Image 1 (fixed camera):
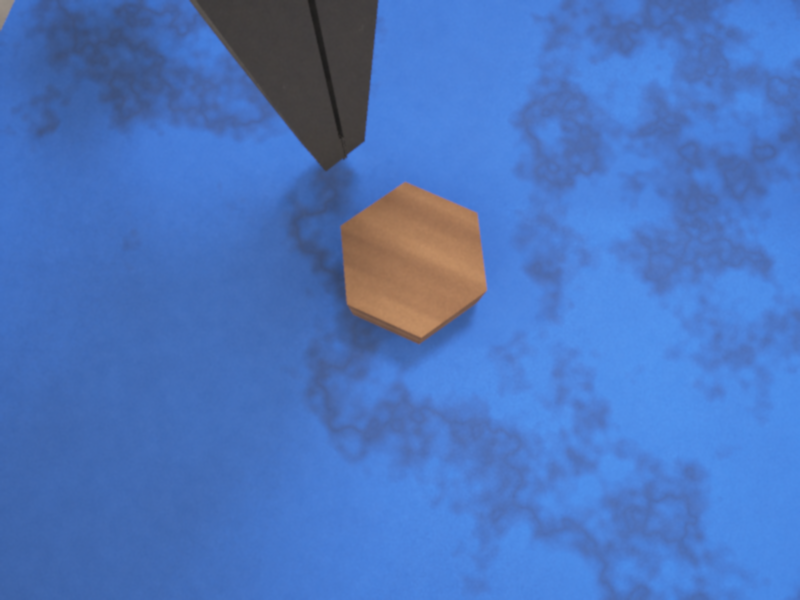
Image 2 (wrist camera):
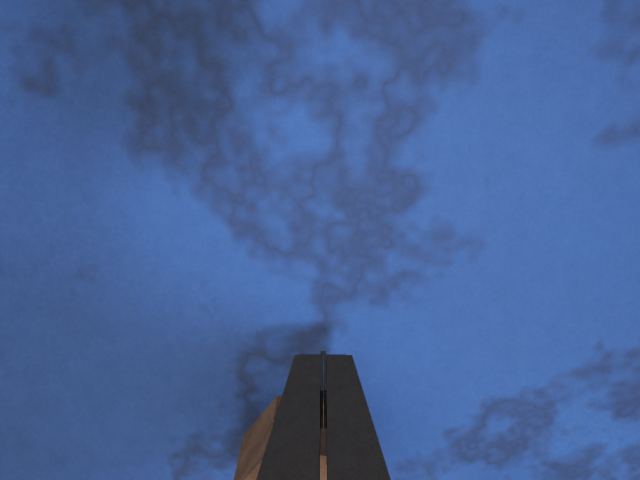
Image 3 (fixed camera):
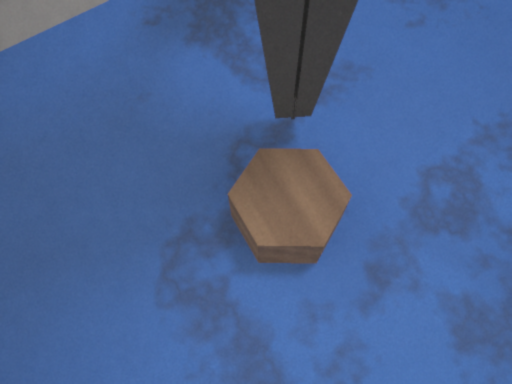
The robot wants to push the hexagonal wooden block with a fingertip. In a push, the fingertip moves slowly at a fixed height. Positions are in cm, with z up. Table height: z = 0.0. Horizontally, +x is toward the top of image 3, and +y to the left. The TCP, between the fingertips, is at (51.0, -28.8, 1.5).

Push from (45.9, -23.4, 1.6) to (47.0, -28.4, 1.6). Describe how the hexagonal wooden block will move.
It slides, and turns clockwise by about 25° (seen from above).
